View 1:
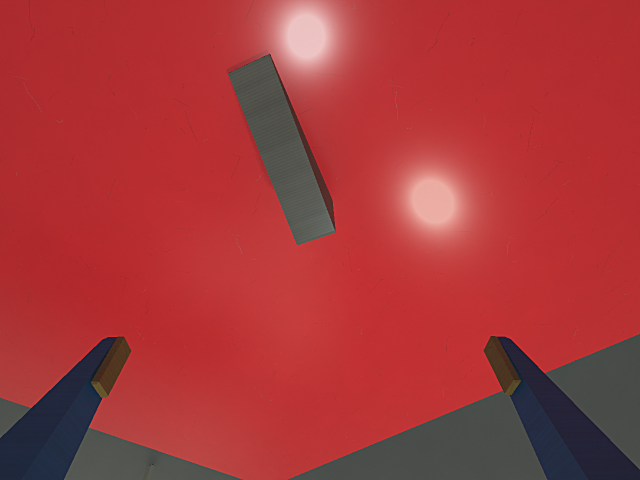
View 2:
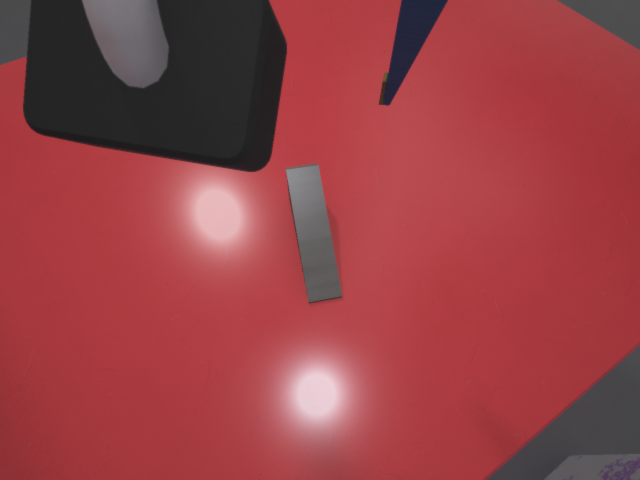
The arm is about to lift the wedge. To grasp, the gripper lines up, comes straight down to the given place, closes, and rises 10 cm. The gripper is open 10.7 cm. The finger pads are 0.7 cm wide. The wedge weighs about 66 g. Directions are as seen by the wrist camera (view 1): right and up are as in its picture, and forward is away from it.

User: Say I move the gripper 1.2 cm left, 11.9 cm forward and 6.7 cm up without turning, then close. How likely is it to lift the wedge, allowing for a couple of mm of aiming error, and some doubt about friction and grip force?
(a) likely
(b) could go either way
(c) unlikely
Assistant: b
